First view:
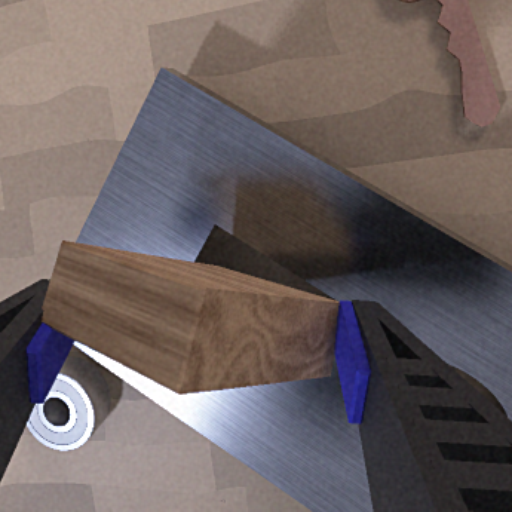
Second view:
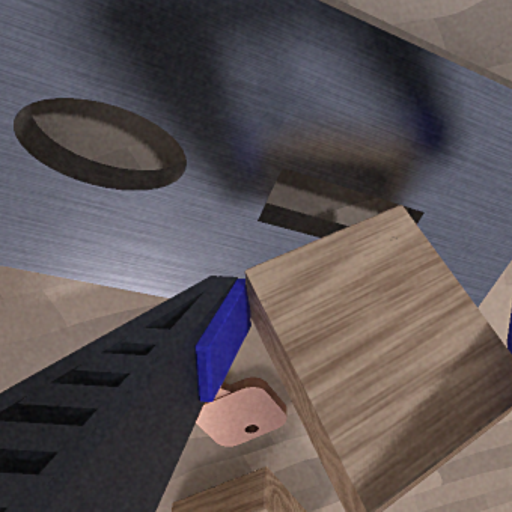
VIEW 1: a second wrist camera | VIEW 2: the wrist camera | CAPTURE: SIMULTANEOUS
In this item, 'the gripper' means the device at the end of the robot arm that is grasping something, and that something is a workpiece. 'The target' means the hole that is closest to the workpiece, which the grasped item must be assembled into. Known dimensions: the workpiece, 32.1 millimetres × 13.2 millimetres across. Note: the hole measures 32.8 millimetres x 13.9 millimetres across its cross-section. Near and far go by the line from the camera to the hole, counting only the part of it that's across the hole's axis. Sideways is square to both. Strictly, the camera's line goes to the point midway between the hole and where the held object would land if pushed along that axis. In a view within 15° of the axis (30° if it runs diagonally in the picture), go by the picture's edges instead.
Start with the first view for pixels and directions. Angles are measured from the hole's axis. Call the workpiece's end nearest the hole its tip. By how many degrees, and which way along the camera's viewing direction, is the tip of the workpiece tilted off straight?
9° away from the camera
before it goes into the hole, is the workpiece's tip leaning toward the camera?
no
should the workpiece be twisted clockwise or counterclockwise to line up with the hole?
clockwise
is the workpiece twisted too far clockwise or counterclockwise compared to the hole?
counterclockwise
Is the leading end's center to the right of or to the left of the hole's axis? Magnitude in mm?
4.5 mm right
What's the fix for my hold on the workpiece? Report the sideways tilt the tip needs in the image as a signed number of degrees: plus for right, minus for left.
-30°
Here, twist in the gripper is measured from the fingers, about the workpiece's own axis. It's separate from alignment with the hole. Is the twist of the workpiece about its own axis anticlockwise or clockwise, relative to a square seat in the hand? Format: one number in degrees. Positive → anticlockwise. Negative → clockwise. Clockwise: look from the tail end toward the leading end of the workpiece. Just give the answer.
-12
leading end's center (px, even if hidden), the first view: (269, 315)
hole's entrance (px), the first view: (261, 287)
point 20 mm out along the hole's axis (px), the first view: (237, 323)
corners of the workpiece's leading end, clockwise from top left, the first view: (219, 268), (343, 305), (330, 372), (205, 324)
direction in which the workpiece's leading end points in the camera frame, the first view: [0.57, 0.27, 0.78]
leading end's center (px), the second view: (325, 252)
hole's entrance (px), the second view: (344, 216)
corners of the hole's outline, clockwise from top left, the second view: (282, 167), (424, 212), (396, 258), (257, 221)
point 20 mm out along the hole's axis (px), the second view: (353, 281)
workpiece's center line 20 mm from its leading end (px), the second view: (379, 340)
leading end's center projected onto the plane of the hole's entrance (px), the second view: (322, 215)
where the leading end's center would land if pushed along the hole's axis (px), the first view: (280, 293)
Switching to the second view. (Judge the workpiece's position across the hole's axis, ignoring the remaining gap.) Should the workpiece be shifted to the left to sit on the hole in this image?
No
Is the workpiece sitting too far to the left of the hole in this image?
Yes
